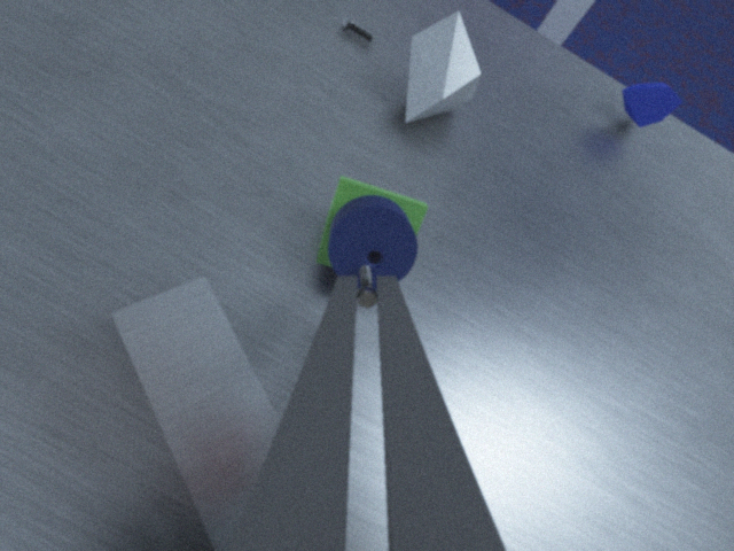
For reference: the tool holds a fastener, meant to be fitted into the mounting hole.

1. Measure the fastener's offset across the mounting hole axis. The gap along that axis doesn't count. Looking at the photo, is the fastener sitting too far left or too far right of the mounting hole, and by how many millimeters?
Too far left, 3.9 mm

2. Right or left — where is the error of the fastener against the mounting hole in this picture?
Left

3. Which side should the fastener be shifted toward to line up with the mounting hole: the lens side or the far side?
the lens side

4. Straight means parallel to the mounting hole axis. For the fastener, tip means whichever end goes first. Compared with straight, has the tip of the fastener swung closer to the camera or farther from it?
closer

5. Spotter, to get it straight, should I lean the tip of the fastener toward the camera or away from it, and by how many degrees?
Away from the camera, 4°

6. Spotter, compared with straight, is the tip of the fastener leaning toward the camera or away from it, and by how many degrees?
Toward the camera, 4°
